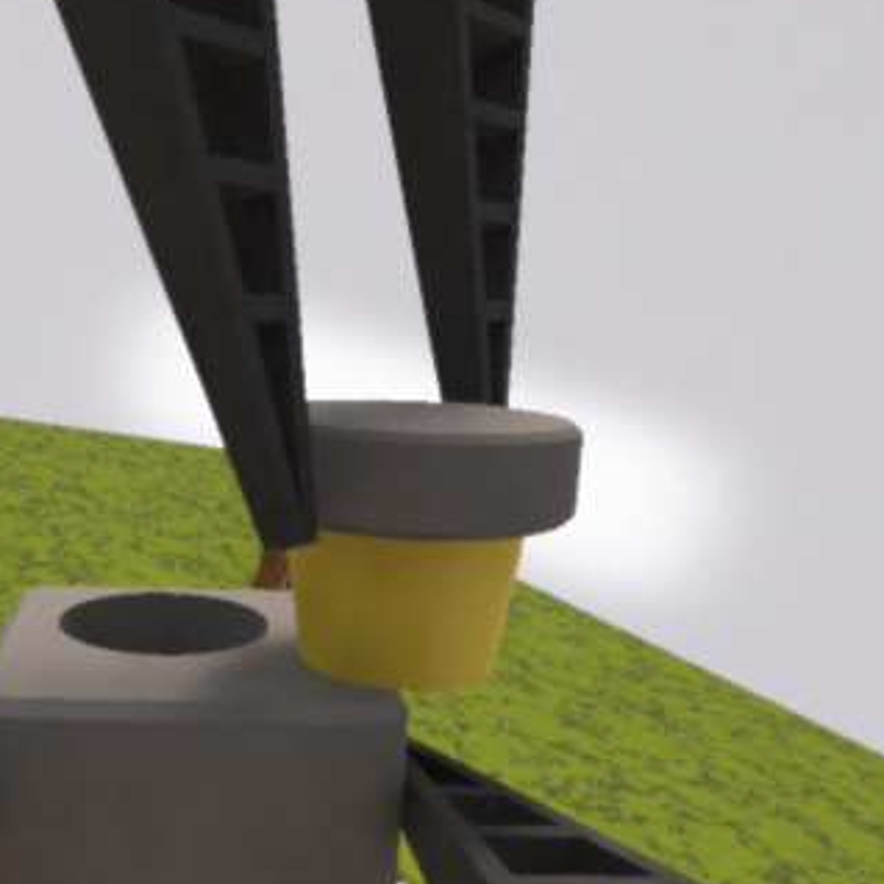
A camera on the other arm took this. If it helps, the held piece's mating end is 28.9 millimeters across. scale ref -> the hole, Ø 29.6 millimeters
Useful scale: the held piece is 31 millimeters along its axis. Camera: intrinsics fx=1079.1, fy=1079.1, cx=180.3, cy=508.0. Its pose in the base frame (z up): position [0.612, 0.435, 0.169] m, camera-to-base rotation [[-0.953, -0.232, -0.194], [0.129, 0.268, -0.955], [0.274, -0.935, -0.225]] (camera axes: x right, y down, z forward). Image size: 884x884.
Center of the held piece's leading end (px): [394, 656]
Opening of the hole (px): [163, 621]
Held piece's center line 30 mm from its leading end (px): [408, 423]
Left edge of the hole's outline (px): [60, 615]
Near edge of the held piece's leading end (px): [403, 690]
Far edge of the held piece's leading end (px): [385, 628]
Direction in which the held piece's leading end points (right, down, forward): [-0.02, 0.98, 0.19]
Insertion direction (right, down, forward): [-0.02, 0.98, 0.19]
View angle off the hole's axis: 73 degrees
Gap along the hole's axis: 0.1 mm
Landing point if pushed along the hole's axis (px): [394, 657]

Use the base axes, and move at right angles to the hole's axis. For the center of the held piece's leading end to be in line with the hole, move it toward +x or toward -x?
+x

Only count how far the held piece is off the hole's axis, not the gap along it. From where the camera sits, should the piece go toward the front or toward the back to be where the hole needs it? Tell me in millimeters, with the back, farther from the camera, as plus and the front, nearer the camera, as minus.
+10.8 mm

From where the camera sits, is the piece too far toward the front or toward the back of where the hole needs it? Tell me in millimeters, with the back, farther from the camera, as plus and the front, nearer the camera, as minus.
-10.8 mm

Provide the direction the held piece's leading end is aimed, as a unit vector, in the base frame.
[-0.24, 0.07, -0.97]

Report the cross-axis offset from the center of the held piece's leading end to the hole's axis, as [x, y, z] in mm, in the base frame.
[26.5, -17.5, -8.0]

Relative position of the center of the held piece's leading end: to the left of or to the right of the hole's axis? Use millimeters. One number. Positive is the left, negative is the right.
-30.9

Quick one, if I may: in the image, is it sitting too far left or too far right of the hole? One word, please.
right
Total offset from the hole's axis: 32.8 mm
